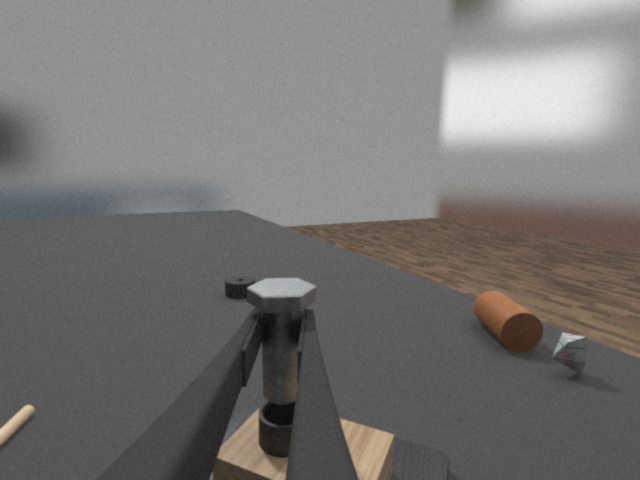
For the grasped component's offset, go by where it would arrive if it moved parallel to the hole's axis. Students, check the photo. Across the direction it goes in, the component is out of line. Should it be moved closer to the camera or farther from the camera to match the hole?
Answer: Closer

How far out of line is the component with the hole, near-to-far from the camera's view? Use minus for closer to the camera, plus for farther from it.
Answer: +5 mm

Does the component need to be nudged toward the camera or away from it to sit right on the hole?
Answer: Toward it

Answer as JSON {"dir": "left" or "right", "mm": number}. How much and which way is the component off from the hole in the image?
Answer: {"dir": "left", "mm": 1}

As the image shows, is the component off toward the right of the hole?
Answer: No
